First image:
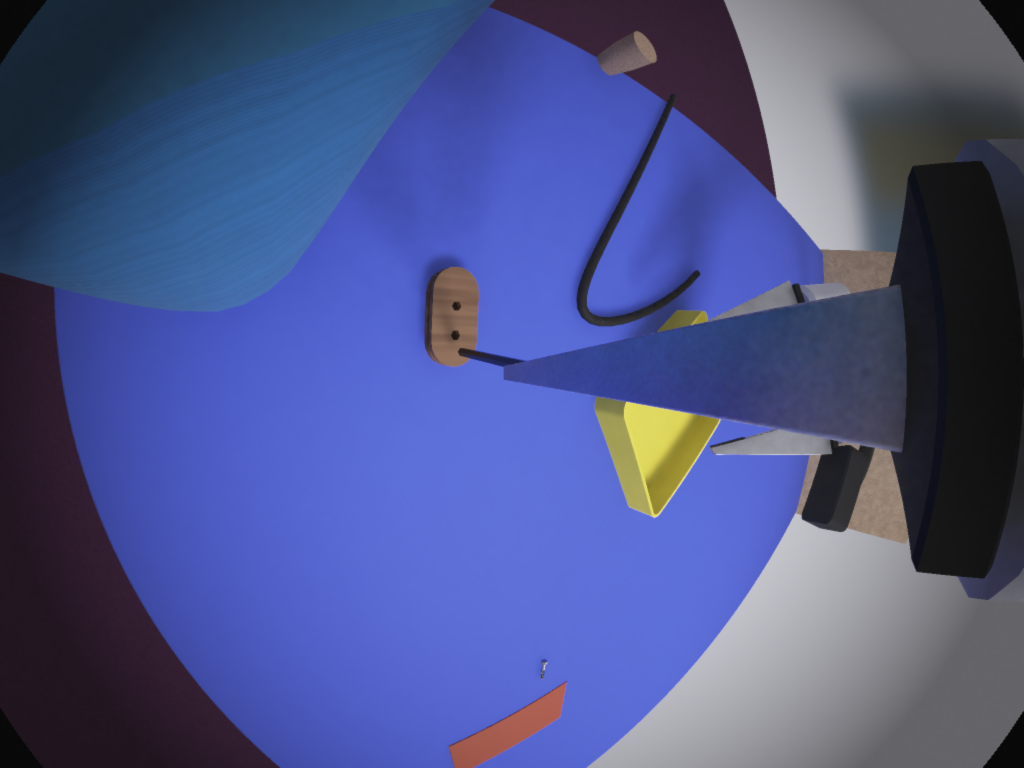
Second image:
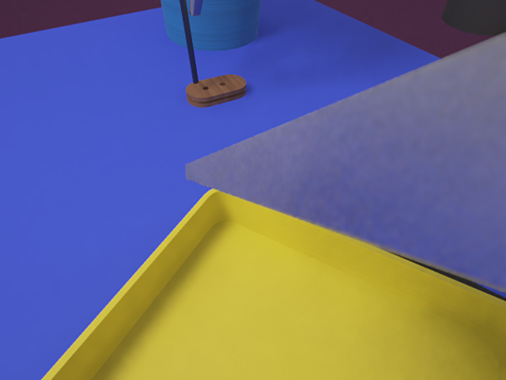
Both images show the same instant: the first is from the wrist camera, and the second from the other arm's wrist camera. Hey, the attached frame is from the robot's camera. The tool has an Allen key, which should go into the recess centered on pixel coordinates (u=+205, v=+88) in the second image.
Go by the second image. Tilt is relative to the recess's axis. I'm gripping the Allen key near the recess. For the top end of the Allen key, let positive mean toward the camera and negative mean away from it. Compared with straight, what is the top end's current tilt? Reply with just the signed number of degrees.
-6
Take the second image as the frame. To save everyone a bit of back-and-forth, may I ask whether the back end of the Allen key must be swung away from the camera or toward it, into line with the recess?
Toward
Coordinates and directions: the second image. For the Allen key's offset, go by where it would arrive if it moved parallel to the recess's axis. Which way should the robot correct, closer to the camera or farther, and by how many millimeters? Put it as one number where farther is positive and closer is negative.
+2.6 mm
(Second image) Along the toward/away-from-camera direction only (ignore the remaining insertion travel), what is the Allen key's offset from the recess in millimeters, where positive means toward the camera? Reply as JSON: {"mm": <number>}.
{"mm": 2.6}
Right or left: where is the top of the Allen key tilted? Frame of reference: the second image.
left
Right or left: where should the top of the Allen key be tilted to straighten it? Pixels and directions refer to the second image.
right
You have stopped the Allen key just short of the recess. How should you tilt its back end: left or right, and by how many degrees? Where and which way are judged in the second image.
Right, 4°
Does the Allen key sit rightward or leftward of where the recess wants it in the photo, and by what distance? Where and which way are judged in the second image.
Leftward, 6.7 mm
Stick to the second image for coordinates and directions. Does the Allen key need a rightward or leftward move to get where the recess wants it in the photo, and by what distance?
Rightward, 6.7 mm
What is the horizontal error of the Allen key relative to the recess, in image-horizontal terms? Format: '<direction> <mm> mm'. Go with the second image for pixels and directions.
left 6.7 mm
